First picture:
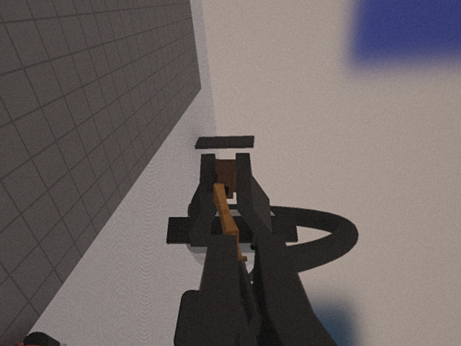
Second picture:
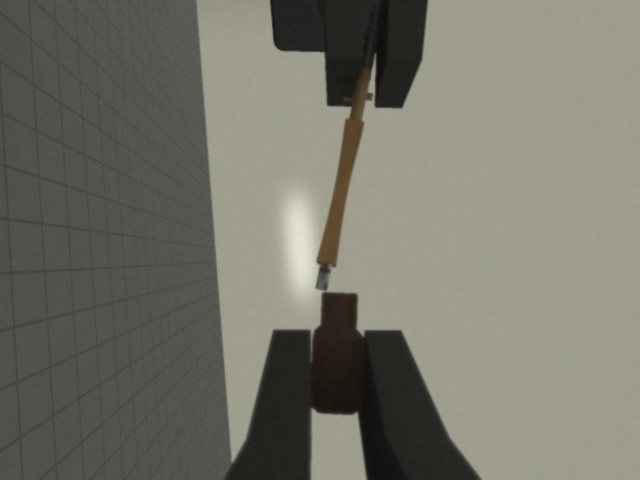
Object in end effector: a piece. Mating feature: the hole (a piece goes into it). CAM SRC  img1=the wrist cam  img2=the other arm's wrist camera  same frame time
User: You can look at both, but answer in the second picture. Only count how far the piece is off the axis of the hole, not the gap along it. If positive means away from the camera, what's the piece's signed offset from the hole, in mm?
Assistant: +2 mm

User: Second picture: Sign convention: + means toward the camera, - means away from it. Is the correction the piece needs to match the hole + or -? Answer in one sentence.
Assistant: The correction is +.

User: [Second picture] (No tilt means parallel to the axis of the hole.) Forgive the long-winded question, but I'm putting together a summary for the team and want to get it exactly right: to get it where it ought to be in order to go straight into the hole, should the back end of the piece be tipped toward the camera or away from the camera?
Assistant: Toward

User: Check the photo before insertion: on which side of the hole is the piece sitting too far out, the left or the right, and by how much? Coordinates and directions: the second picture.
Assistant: The left, 4 mm

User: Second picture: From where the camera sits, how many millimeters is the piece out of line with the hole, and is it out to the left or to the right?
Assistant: 4 mm, to the left

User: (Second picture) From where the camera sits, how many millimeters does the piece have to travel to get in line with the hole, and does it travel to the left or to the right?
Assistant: 4 mm, to the right

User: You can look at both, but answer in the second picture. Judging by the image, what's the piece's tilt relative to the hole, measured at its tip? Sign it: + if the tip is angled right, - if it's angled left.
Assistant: -9°

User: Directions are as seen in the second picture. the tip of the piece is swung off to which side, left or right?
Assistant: left
